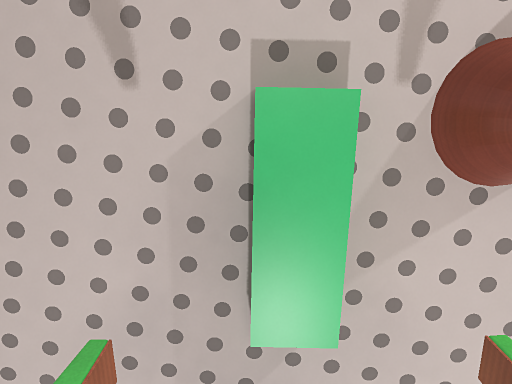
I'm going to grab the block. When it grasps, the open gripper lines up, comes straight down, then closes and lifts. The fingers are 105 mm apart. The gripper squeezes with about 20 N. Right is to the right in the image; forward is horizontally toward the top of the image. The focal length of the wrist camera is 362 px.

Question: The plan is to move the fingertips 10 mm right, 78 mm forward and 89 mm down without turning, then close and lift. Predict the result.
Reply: It's held firmly, and lifts cleanly.
